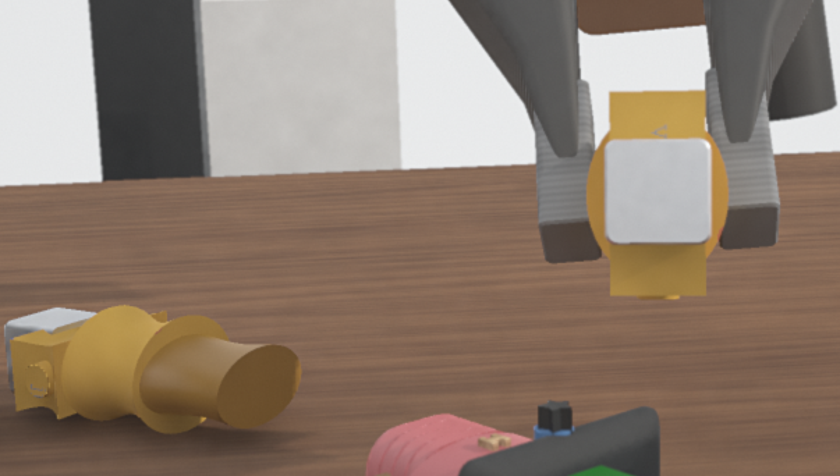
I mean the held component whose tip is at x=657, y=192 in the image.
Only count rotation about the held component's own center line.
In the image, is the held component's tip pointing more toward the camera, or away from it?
Toward

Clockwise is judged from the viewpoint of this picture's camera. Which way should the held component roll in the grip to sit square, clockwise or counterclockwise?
Counterclockwise

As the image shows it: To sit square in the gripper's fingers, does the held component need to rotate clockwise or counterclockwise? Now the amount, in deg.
Counterclockwise, 4 degrees
